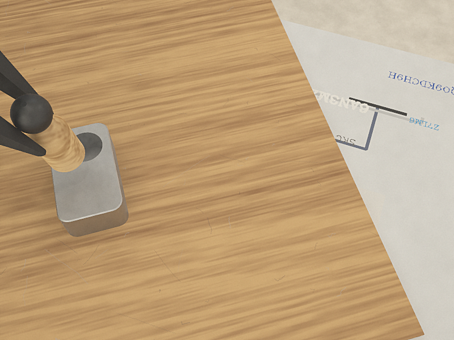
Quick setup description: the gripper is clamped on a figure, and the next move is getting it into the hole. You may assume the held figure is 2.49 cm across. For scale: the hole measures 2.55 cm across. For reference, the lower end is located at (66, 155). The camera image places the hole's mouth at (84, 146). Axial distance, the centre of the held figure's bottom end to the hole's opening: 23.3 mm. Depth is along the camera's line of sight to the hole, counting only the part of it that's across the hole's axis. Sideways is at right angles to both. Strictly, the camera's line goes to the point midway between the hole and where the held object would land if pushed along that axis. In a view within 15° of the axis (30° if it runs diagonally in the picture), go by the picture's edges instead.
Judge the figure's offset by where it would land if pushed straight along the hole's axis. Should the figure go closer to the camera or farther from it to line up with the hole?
Farther

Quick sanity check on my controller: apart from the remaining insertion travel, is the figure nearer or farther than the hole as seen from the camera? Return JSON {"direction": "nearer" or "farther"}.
{"direction": "nearer"}

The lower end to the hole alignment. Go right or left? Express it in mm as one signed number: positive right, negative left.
13.5

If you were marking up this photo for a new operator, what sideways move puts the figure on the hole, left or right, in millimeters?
Right, 13.5 mm

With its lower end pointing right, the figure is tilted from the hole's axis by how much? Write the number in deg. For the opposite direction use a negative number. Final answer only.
6

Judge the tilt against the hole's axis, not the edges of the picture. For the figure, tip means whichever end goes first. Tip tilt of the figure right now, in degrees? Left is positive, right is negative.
-6°

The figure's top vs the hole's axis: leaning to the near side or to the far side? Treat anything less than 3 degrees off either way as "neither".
Near side

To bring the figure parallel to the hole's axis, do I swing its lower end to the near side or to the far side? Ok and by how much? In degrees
Near side, 8 degrees

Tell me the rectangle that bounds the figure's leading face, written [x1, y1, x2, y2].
[48, 138, 84, 171]

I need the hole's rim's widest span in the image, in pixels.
36 px

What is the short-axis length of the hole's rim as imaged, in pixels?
28 px

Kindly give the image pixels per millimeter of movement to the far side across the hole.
1.1

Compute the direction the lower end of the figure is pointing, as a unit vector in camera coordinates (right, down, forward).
[0.03, 0.36, 0.93]

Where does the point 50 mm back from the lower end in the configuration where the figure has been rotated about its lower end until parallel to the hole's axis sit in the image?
(42, 108)

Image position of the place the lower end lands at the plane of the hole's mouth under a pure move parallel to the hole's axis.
(75, 172)
